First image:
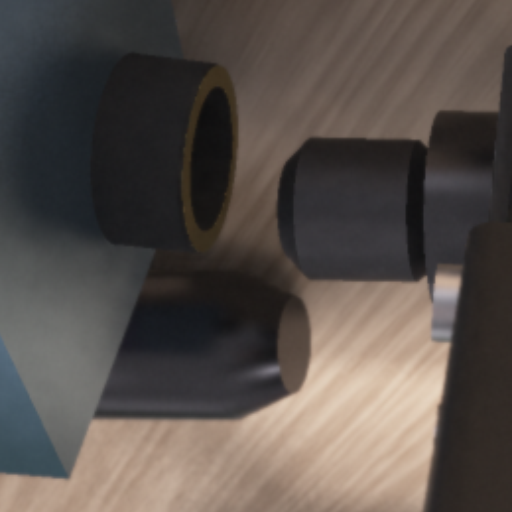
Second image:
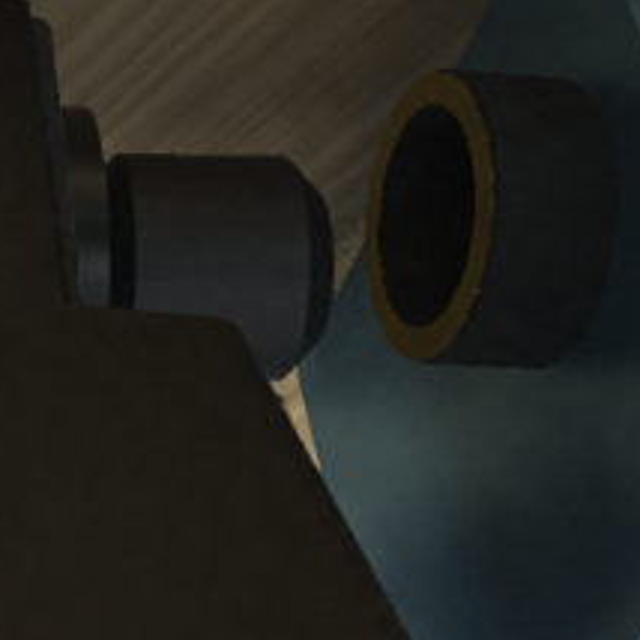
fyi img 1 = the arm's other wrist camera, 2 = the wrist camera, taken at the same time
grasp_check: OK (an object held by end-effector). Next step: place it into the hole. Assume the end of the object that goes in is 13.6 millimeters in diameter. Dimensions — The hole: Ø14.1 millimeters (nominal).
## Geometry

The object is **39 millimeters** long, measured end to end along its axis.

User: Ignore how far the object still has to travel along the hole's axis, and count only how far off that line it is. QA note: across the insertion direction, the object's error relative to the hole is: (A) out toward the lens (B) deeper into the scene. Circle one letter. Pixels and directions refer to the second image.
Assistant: A

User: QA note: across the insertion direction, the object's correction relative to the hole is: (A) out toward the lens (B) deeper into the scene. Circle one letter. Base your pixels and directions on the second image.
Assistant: B

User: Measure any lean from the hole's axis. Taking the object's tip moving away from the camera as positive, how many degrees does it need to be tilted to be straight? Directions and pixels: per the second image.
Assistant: 6°

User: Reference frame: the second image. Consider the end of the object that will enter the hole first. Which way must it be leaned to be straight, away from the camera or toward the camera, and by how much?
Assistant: Away from the camera, 6°

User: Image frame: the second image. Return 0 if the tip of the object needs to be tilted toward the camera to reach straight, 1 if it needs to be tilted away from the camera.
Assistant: 1

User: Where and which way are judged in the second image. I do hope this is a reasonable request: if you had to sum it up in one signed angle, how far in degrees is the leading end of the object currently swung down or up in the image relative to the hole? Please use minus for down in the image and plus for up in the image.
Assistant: +3°

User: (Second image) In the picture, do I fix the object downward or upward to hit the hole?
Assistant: Fix it upward in the picture.
